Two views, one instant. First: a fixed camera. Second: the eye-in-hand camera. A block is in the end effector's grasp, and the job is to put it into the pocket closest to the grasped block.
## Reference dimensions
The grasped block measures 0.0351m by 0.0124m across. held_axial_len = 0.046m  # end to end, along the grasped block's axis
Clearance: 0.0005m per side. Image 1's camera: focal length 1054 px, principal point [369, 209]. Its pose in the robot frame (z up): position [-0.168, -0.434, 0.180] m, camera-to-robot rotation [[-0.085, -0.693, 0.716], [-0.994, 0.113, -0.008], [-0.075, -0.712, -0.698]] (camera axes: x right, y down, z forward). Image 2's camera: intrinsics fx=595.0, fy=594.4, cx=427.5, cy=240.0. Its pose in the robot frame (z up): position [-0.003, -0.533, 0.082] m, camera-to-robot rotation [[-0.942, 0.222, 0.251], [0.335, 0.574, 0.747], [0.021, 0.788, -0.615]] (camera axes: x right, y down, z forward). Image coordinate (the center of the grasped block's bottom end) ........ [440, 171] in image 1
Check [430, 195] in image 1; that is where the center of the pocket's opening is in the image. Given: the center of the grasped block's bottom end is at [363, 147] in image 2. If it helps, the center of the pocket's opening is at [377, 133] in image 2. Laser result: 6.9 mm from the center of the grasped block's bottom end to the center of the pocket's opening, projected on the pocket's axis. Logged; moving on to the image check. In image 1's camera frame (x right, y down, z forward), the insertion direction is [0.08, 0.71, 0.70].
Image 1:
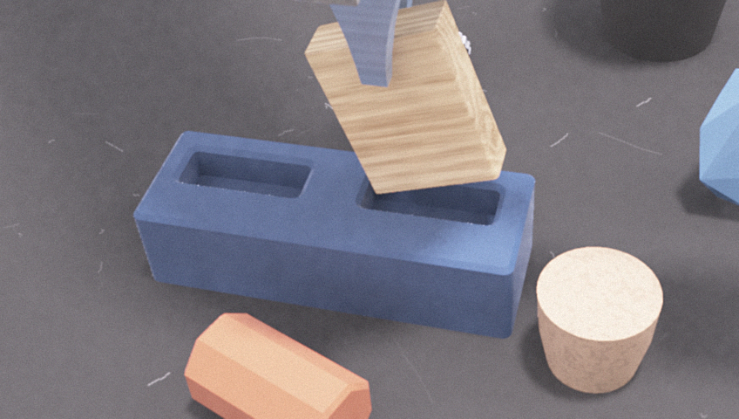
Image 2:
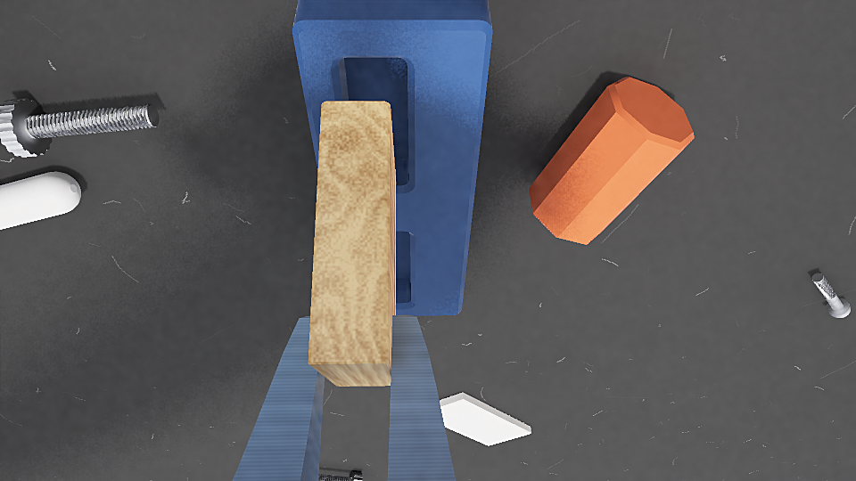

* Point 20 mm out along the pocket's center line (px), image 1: [427, 139]
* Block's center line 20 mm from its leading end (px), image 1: [413, 113]
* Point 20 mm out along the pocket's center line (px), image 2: [374, 202]
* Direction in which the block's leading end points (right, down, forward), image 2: [-0.01, -0.94, 0.33]
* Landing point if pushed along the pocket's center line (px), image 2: [364, 124]
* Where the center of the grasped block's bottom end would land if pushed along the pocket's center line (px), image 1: [440, 190]
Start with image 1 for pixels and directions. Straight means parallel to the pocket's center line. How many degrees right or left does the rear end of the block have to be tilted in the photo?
18.0° right.
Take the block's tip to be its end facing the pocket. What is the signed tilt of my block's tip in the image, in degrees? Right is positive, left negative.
18.0°
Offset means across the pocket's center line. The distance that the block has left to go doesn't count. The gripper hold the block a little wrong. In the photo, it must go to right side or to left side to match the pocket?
Left side
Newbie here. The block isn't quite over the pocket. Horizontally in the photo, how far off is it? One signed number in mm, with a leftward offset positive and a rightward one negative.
-2.9 mm
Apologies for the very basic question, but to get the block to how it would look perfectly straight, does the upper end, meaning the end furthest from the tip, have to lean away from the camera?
No
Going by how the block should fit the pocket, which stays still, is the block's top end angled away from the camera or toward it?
The top end is angled 5.0 degrees away from the camera.
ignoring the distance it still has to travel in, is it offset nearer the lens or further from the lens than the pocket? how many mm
further from the lens, 1.8 mm
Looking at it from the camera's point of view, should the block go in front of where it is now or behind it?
front
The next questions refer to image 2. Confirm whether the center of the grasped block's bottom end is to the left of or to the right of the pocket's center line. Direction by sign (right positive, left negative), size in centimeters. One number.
-0.27
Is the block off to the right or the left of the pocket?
It's off to the left.
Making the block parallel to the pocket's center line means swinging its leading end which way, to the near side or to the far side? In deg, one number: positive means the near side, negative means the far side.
-18.6
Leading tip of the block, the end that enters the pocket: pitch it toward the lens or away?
Away
